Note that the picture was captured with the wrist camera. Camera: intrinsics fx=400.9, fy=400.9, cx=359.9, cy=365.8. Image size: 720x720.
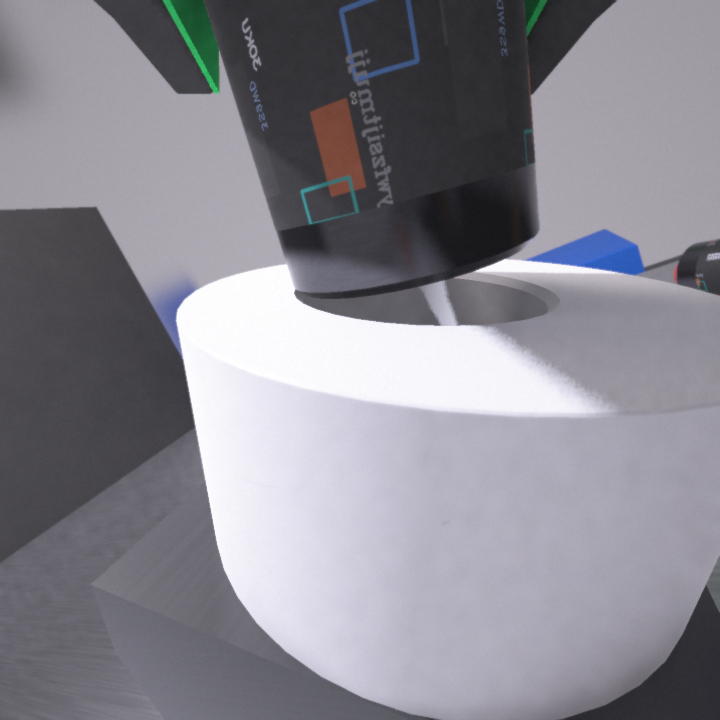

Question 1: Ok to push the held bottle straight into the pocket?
Not yet. Swing the held bottle's rear end 14° right and 2° farther from the camera, pivoting on its leading end. Move the held bottle 3 mm right and 1 mm farther from the camera. Then push it straight in.
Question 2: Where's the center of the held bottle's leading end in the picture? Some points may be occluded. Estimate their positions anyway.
[410, 262]
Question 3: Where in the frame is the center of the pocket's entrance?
[421, 288]
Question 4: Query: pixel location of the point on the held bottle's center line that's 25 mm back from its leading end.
[388, 146]
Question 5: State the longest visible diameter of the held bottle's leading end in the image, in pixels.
230
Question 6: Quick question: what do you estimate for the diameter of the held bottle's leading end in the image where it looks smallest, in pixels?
41
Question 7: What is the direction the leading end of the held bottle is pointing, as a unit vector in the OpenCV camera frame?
[0.24, 0.89, 0.38]
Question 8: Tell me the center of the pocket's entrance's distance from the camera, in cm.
10.1 cm
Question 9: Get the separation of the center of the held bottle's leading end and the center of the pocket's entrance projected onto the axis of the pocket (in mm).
6
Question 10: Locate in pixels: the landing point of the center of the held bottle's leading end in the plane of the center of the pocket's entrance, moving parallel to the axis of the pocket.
[409, 289]
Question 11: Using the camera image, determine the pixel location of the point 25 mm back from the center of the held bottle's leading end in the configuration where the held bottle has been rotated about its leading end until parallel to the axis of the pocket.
[416, 142]
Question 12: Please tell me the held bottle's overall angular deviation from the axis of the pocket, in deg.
14
